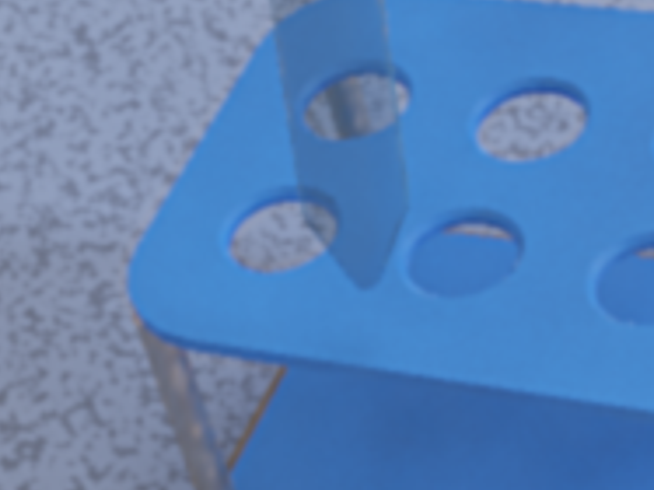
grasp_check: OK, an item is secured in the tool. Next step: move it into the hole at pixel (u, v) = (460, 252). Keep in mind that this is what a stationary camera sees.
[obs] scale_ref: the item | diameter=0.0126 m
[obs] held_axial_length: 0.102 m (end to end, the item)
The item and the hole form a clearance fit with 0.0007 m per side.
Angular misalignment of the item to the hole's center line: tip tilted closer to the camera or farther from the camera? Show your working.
Tip at (366, 281)
30 mm back along its center line: (336, 72)
If it were straight, that would be at (310, 91)
The difference has a component of 13.4 px farther from the camera
At about 5.6 px/mm, that's 13.4 / 5.6 = 2.4 mm
Its back end leans asin(2.4 / 30) = 5° that way, so its tip points closer to the camera
So: Closer

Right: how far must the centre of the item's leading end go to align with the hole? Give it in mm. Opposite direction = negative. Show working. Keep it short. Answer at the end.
Tip at (366, 281), hole at (460, 252)
Gap along the axis ≈ 7.0 mm
Pushed straight in, it lands at (378, 323)
Its miss has a component of 97.5 px left
Scale that way ≈ 8.36 px/mm
Offset = 97.5 / 8.36 = 11.7 mm
So: 11.7

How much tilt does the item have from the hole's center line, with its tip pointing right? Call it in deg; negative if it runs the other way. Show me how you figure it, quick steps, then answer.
Tip at (366, 281)
30 mm back along its center line: (336, 72)
If it were straight, that would be at (310, 91)
The difference has a component of 29.9 px right
At about 8.91 px/mm, that's 29.9 / 8.91 = 3.4 mm
Its back end leans asin(3.4 / 30) = 7° that way, so its tip points left
So: -7

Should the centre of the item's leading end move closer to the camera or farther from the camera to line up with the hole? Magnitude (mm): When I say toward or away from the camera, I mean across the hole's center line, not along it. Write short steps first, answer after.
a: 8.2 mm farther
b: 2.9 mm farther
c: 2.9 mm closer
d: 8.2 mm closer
Tip at (366, 281), hole at (460, 252)
Gap along the axis ≈ 7.0 mm
Pushed straight in, it lands at (378, 323)
Its miss has a component of 47.0 px closer to the camera
Scale that way ≈ 5.7 px/mm
Offset = 47.0 / 5.7 = 8.2 mm
So: a
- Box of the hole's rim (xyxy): [403, 212, 517, 293]
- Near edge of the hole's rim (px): (471, 290)
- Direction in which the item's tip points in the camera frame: [0.16, 0.82, 0.55]
